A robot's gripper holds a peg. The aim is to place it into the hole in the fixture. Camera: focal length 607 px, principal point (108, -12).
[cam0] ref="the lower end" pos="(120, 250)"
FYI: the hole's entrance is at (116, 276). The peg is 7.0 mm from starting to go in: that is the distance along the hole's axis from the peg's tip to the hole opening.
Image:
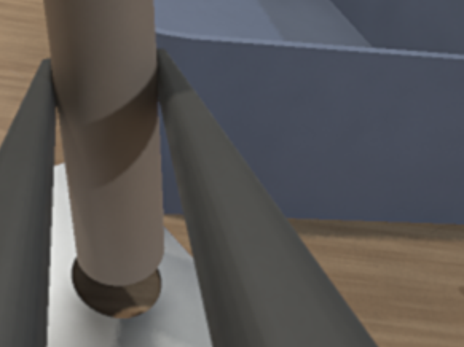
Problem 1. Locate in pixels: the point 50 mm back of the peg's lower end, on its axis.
(104, 64)

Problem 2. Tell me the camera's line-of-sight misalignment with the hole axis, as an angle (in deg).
40°

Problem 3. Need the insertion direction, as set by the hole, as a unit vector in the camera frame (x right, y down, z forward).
[-0.13, 0.89, 0.43]

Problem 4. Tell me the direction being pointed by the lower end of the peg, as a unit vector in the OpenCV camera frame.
[0.07, 0.90, 0.43]

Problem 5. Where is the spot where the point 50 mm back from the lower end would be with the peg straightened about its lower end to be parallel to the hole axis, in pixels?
(157, 66)

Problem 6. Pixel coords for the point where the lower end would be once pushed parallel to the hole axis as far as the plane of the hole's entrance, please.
(116, 272)

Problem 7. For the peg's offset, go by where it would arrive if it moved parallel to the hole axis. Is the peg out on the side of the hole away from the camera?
Yes

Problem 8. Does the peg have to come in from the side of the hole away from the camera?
Yes
